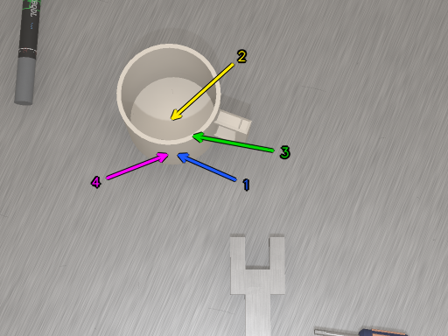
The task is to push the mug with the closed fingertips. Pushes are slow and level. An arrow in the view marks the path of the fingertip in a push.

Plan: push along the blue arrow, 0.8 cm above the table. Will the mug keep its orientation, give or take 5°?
No

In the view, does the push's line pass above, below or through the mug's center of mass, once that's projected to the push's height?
Below it

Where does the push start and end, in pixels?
From [235, 179] to [179, 155]
